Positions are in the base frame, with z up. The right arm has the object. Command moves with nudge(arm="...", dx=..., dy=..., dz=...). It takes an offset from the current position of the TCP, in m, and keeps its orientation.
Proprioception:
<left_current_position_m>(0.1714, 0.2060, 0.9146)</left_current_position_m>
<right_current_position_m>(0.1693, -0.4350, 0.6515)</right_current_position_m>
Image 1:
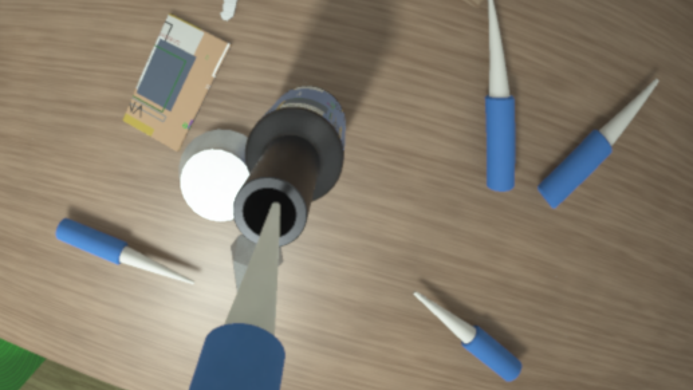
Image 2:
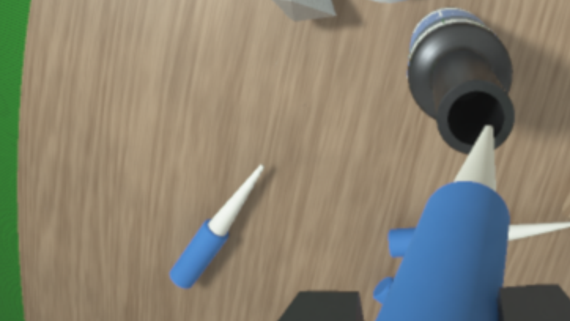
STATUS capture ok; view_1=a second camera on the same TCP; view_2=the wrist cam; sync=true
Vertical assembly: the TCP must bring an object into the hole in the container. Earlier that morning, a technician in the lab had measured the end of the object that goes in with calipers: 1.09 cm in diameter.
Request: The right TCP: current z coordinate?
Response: 0.6515

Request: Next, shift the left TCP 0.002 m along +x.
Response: nudge(arm="left", dx=0.0020, dy=0.0000, dz=0.0000)
